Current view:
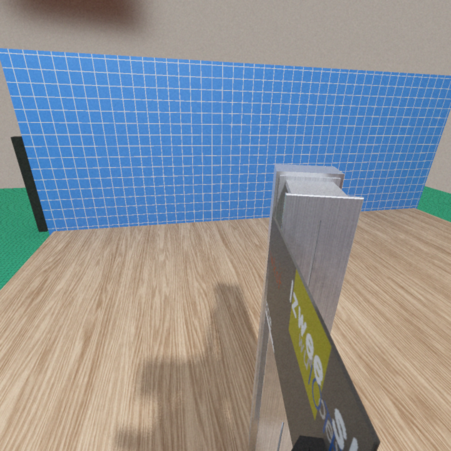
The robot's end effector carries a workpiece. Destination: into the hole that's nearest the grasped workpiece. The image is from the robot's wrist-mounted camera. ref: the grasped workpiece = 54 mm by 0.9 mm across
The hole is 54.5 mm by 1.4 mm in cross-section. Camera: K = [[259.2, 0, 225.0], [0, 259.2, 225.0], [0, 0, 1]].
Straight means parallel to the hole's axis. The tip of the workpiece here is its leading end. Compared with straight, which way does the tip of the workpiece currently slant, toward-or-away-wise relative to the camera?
Toward the camera

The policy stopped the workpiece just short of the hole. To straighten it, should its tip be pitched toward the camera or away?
Its tip should be pitched away from the camera.

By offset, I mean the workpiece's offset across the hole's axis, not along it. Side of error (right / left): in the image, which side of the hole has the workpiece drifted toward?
Left

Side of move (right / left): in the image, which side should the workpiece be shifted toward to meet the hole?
Right

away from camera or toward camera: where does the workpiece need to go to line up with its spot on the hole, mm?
away from camera, 5.9 mm

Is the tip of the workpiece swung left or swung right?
It's swung left.
